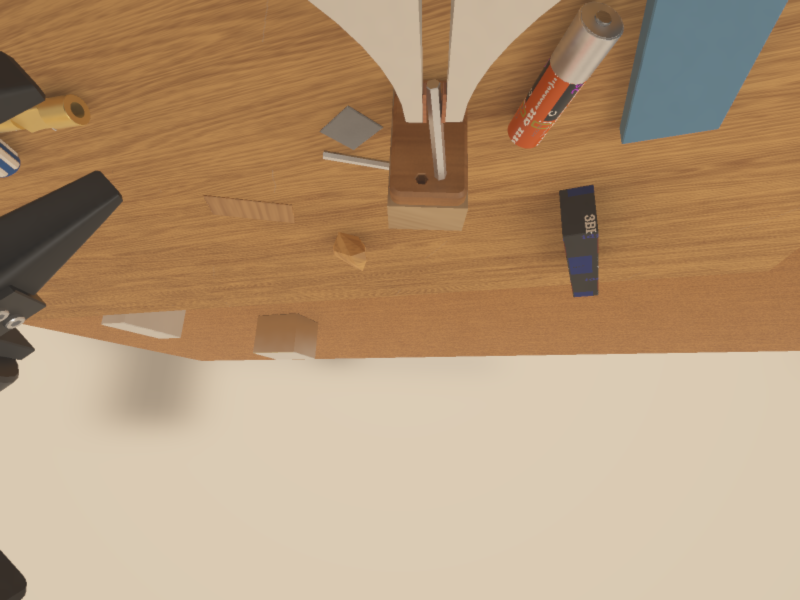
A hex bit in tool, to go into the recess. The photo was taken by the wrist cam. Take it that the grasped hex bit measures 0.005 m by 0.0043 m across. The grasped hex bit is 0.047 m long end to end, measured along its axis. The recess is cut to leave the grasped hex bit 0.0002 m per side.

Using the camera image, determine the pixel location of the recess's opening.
[421, 178]

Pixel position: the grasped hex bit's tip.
[440, 176]

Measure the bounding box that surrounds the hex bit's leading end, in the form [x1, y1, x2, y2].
[435, 171, 446, 180]

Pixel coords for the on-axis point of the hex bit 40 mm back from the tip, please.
[434, 100]

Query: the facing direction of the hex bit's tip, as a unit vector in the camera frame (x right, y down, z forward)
[0.14, 0.36, 0.92]

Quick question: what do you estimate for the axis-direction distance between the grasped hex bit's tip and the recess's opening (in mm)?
2.1 mm

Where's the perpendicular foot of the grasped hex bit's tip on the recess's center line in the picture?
[421, 175]

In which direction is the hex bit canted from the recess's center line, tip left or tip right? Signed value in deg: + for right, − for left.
8.2

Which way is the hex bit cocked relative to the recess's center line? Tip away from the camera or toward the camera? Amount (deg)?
toward, 3.7 degrees

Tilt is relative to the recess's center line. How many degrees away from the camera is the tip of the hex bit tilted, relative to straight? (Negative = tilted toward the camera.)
-3.7°

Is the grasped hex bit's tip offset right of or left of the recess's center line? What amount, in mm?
right, 7.8 mm

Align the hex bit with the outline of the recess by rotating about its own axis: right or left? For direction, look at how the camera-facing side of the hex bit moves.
left

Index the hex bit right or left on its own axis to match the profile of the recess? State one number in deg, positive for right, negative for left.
-12.6

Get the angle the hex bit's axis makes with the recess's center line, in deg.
9.0 degrees
